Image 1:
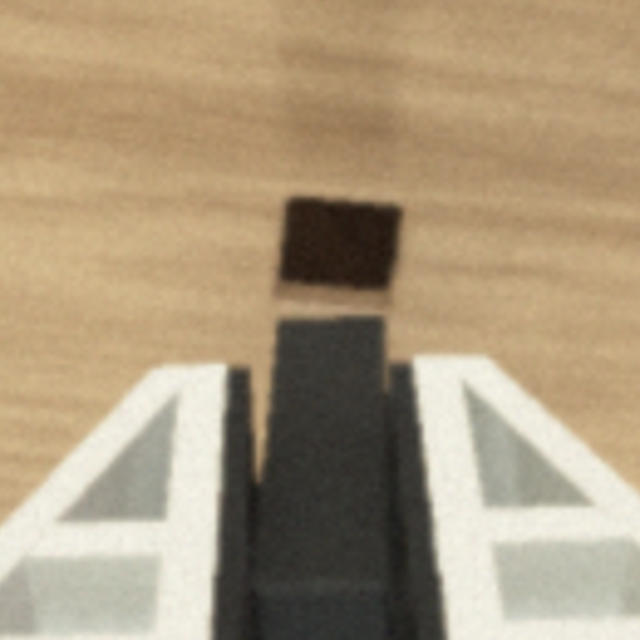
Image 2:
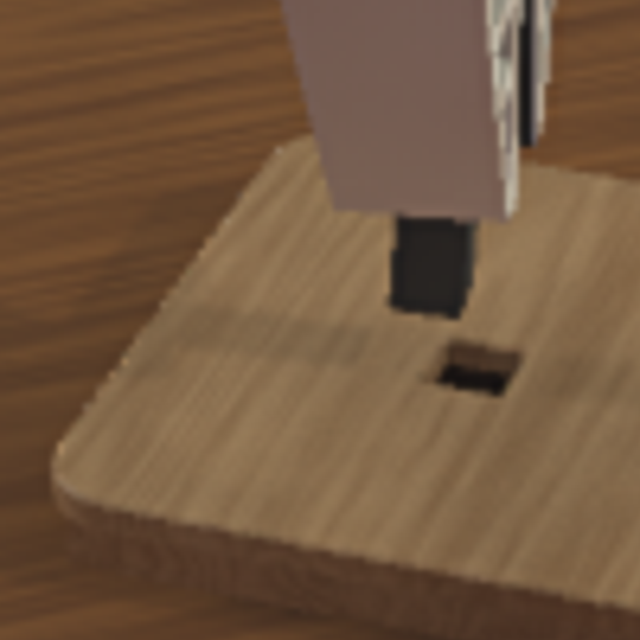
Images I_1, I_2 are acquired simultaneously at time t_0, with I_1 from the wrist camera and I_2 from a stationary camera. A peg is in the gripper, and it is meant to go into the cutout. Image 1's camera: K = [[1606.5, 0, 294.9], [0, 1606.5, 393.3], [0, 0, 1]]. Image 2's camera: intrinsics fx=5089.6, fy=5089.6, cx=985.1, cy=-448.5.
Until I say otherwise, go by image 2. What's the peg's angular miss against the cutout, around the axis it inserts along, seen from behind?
8 degrees counterclockwise
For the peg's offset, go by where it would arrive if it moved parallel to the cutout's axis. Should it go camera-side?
Yes.
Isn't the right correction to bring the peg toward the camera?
Yes
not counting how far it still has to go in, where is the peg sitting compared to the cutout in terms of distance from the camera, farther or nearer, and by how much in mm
farther, 1.4 mm
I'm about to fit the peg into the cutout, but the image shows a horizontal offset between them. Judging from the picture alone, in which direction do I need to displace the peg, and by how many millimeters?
Right, 4.4 mm.
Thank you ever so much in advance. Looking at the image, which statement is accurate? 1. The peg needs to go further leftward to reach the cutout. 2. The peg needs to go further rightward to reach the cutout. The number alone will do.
2
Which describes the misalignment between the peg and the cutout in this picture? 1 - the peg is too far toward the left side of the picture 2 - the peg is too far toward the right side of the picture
1
